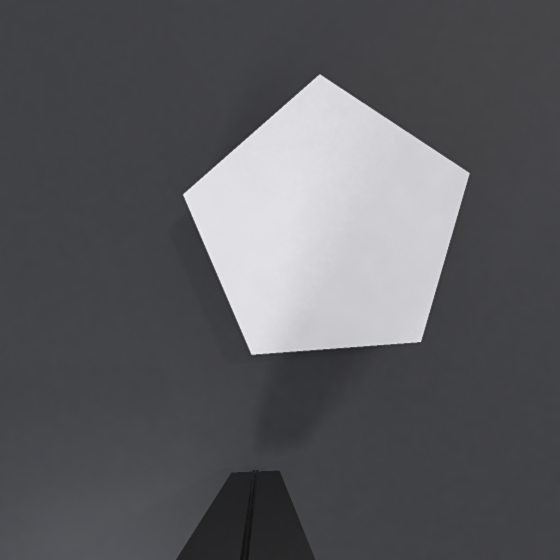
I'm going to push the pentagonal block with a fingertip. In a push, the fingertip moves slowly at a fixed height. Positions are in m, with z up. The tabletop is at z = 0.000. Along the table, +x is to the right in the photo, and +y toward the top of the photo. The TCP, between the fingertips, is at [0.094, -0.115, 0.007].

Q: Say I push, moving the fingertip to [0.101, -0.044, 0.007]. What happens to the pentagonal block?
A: It slides, and turns clockwise by about 10° (seen from above).
